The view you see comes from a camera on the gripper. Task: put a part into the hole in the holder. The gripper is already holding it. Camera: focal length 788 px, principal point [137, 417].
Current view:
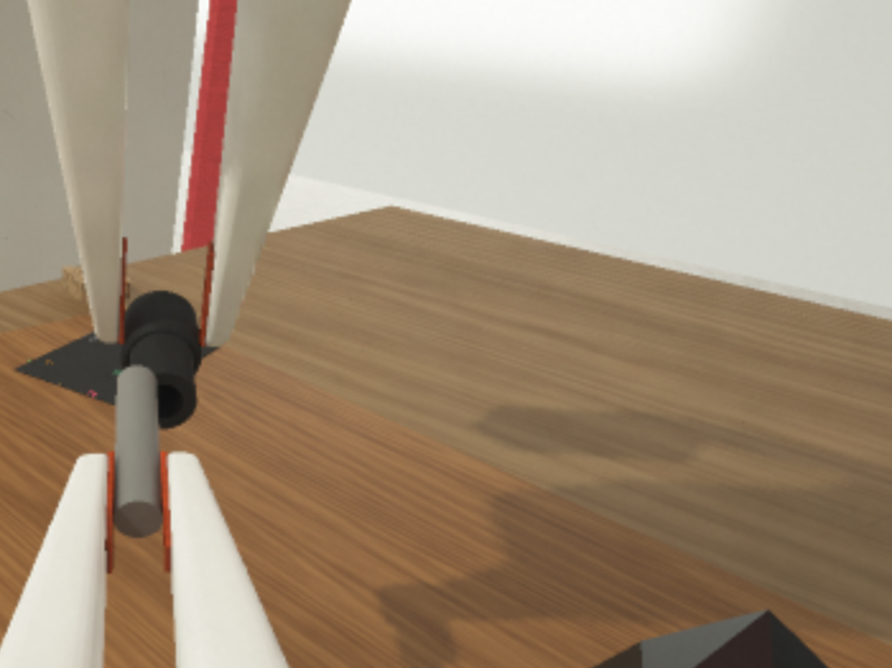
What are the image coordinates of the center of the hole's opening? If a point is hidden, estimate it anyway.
[162, 401]
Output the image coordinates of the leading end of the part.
[136, 382]
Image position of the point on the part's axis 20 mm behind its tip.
[137, 464]
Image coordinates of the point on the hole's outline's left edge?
[142, 402]
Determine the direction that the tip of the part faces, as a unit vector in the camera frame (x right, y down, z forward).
[-0.01, -0.58, 0.82]
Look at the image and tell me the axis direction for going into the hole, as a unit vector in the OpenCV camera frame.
[0.00, -0.58, 0.81]
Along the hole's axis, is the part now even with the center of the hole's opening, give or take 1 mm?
Yes
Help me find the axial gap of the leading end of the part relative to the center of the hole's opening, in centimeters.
0.02
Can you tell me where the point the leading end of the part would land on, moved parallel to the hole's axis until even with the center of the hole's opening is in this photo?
[136, 382]
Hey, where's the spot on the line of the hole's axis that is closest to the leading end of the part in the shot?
[163, 402]
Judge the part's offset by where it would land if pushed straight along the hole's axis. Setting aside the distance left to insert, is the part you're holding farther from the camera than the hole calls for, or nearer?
Nearer
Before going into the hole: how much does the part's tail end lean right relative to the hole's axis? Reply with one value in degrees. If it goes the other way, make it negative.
1
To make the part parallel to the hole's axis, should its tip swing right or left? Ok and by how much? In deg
1° right
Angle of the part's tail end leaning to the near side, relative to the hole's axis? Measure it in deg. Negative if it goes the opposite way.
0
